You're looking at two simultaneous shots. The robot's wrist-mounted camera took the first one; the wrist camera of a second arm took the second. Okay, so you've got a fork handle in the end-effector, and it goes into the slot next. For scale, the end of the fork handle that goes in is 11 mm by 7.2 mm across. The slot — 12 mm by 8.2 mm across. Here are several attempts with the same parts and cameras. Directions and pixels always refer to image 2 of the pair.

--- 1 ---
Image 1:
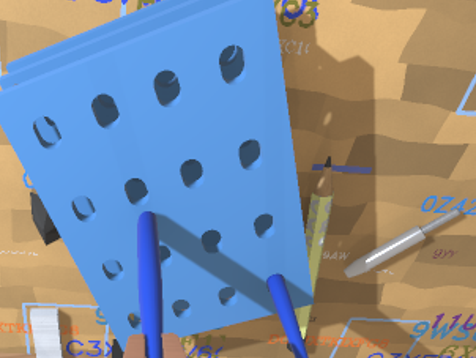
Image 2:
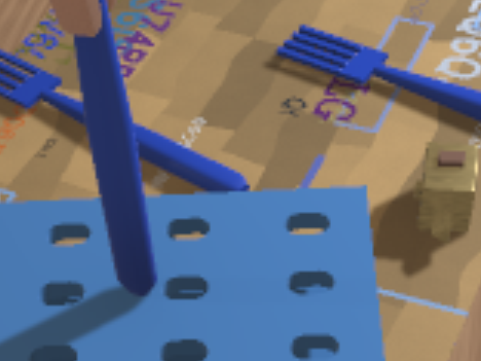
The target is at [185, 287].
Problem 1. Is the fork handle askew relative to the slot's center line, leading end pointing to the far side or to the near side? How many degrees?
0 deg
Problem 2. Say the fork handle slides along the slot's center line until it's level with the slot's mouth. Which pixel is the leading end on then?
[138, 289]

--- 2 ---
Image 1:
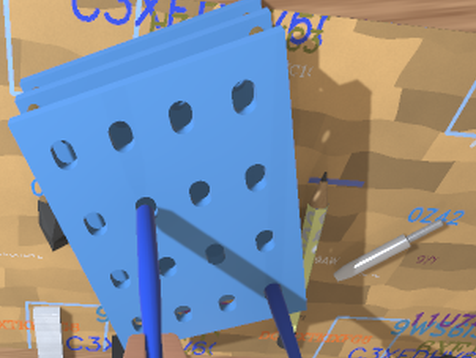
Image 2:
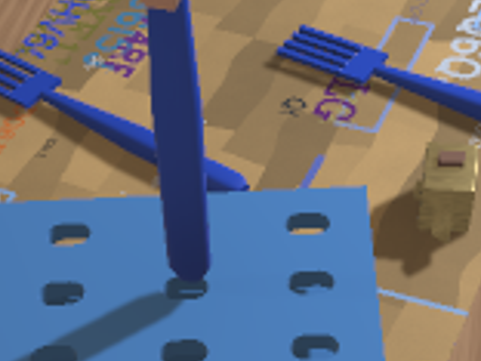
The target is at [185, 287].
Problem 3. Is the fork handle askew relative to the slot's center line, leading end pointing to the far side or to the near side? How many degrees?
0 deg
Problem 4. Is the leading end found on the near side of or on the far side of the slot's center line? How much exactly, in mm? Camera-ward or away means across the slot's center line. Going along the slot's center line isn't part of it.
far side, 0.3 mm
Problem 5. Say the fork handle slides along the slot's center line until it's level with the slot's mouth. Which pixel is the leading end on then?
[191, 286]

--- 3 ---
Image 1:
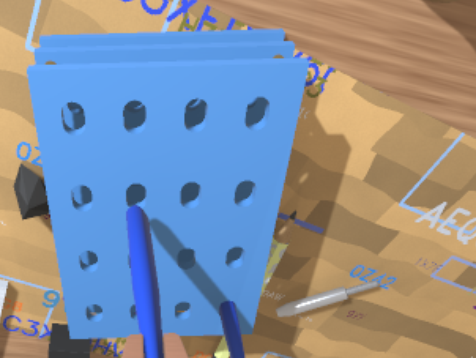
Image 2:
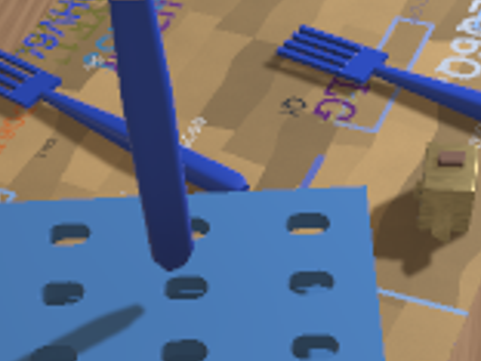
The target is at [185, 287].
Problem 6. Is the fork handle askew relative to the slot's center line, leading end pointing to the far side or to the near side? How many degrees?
far side, 2 deg
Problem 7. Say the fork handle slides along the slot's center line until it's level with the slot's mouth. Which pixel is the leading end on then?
[178, 288]

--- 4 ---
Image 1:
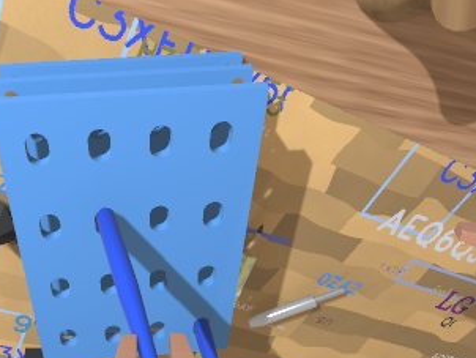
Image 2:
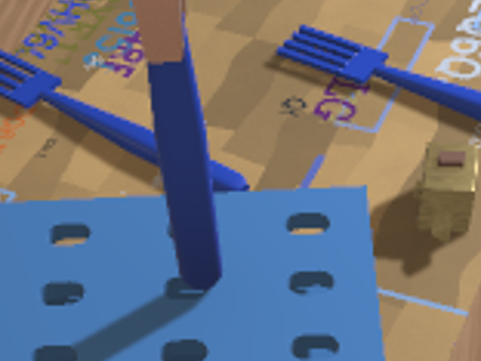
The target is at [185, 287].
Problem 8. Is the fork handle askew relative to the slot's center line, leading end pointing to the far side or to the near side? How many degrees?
far side, 6 deg
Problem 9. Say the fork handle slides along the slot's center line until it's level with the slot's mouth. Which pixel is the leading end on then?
[203, 287]

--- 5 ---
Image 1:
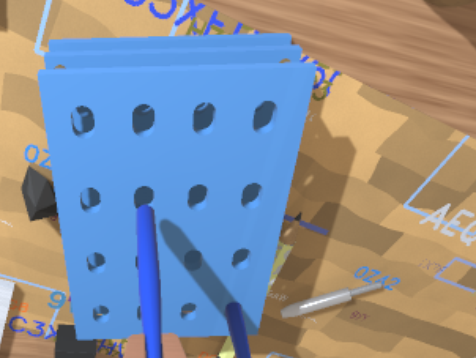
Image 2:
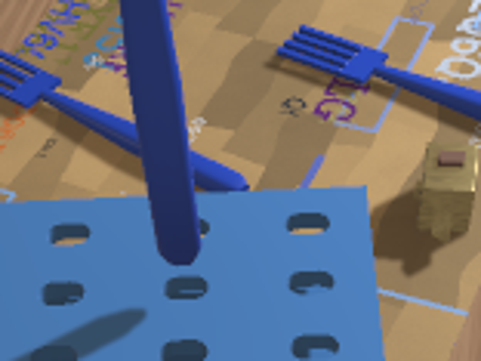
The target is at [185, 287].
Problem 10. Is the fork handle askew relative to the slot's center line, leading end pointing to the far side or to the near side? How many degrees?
0 deg
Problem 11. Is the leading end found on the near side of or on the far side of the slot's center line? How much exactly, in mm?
0.0 mm
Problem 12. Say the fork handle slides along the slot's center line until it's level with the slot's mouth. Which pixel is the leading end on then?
[185, 287]
